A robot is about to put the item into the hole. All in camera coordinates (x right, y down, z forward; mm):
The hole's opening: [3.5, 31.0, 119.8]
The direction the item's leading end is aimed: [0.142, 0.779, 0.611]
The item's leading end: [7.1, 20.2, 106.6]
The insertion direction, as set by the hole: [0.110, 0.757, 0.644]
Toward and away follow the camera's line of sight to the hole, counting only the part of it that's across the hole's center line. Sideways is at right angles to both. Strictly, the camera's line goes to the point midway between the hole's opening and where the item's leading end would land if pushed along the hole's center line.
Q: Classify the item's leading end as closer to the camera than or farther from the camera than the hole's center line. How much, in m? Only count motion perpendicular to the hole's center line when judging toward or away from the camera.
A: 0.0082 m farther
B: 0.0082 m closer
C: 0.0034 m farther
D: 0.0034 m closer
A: D
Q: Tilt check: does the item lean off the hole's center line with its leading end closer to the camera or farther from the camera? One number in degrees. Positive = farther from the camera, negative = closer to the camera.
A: -2
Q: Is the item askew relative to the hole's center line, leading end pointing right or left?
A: Right
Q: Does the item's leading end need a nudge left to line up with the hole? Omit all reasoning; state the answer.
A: Yes
